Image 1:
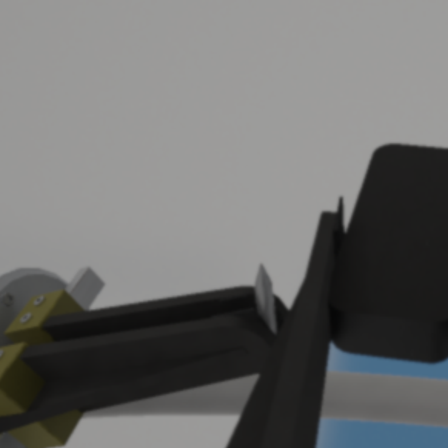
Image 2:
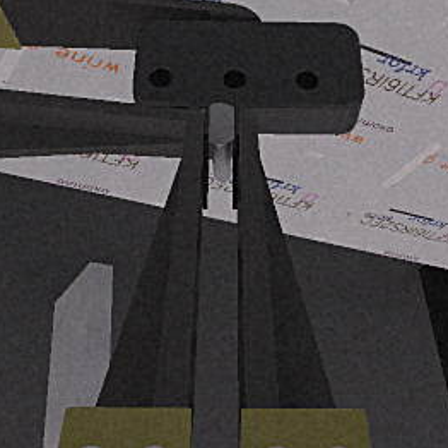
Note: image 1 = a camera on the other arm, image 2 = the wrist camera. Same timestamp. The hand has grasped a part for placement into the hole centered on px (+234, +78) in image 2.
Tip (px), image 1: [261, 264]
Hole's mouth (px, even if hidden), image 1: [385, 270]
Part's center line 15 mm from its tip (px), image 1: [265, 302]
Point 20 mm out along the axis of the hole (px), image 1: [386, 319]
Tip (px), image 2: [223, 184]
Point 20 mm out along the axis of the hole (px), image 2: [235, 36]
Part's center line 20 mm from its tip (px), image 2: [221, 150]
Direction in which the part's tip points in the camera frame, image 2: [0.00, 0.53, 0.85]
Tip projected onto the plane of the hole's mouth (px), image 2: [223, 184]
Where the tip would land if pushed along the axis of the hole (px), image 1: [261, 263]
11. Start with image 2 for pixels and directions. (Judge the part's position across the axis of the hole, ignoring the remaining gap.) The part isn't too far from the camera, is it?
No, it isn't.
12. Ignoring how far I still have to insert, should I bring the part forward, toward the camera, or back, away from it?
I should bring it back.
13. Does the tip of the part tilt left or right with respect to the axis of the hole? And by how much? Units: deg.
1.9° right
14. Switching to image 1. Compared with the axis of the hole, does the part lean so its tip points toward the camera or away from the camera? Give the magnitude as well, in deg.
1.1° away
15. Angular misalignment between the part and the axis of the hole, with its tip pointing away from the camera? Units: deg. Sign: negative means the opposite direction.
+1.1
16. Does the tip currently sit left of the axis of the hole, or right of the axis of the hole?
Left
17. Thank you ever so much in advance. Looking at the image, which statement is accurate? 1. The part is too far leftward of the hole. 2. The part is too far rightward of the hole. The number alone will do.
1
